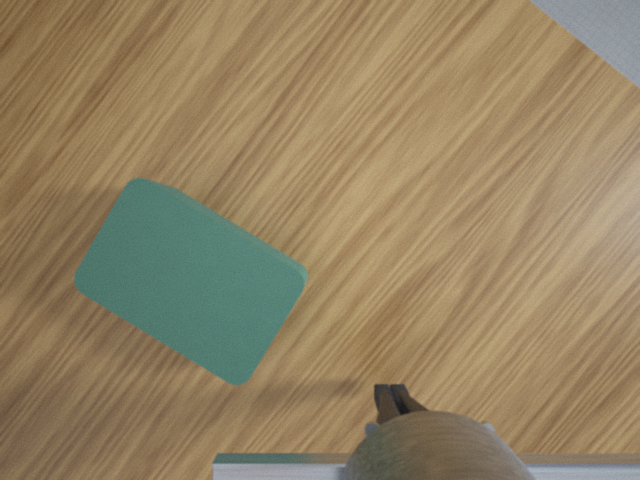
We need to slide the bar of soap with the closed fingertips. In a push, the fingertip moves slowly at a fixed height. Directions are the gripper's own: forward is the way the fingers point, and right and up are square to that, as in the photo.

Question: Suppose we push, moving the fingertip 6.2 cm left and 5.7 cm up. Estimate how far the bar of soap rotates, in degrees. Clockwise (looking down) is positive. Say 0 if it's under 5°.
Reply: -13

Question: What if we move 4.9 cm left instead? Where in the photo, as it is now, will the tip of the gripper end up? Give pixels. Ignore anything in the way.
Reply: [291, 392]

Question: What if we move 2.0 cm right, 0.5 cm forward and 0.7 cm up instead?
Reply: [427, 374]
